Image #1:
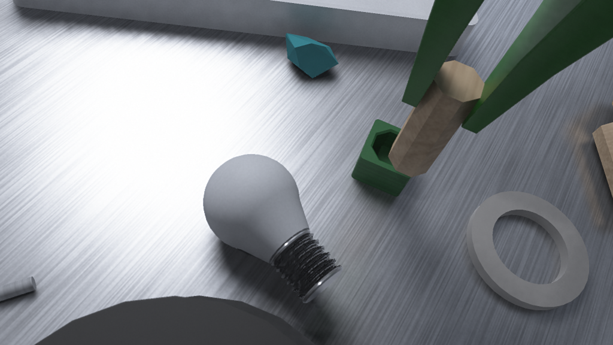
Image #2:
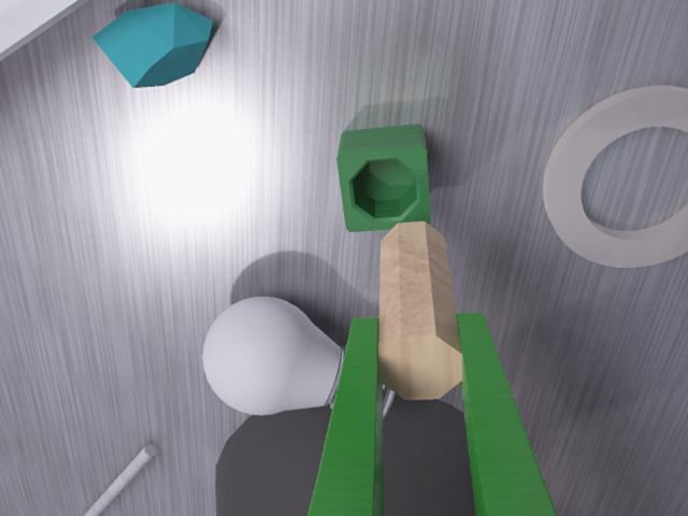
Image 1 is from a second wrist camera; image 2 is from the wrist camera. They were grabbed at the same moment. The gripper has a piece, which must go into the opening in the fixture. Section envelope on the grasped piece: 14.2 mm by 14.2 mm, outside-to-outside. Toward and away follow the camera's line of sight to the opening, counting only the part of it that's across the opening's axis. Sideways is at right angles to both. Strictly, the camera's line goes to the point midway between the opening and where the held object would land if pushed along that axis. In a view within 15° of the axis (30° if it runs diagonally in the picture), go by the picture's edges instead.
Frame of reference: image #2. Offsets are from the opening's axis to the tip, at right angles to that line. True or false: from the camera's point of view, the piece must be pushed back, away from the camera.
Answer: False

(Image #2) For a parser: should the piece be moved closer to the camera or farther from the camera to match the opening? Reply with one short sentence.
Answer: It should be moved closer to the camera.

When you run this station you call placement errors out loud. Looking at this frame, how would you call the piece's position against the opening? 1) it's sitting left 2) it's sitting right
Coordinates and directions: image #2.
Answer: 2

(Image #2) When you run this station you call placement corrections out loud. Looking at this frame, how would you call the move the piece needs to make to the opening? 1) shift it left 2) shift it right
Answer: 1
